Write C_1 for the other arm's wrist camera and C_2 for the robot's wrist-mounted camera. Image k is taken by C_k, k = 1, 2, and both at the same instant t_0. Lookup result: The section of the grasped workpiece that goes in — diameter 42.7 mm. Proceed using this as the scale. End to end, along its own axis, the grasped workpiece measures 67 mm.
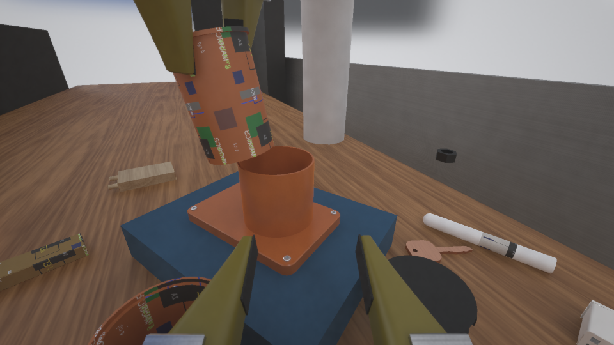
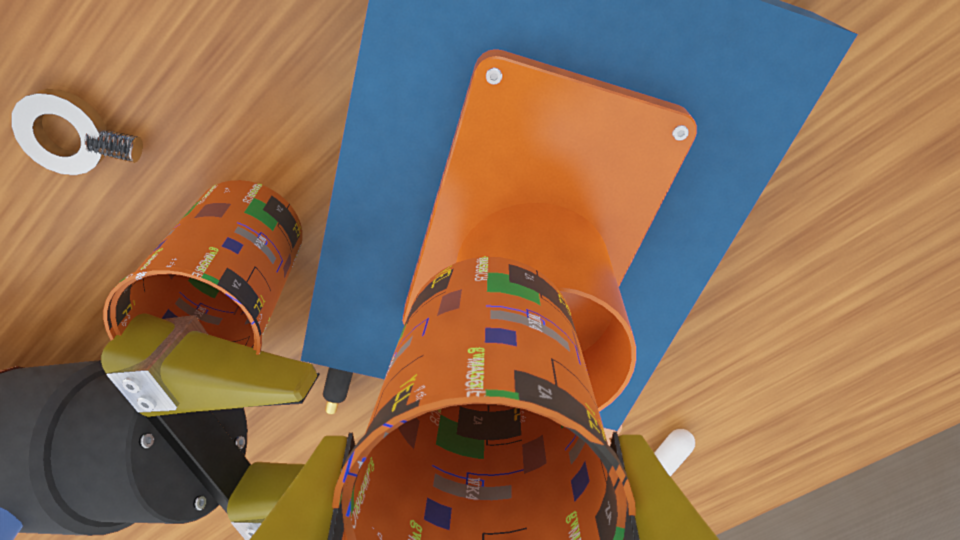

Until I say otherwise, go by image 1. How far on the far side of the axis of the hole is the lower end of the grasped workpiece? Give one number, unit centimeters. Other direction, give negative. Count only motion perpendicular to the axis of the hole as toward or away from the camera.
-0.49
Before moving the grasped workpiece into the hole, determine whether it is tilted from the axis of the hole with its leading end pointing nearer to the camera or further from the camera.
Nearer
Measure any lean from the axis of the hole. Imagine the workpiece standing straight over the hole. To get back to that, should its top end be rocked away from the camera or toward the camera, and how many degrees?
Toward the camera, 5 degrees.
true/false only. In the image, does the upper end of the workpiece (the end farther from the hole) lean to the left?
true
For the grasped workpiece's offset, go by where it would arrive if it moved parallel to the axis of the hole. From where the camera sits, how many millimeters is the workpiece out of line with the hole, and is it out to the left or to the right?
22.4 mm, to the left
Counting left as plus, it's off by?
22.4 mm
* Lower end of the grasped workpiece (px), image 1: (241, 151)
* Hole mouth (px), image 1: (276, 158)
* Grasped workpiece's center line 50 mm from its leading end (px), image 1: (215, 69)
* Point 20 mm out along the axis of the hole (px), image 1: (275, 130)
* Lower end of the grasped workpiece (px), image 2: (489, 335)
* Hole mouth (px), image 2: (542, 362)
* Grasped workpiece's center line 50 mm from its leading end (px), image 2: (485, 459)
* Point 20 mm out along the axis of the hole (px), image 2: (547, 415)
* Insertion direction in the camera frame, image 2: [0.01, -0.55, 0.83]
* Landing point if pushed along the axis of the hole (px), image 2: (489, 313)
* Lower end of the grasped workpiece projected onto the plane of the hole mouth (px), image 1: (243, 163)
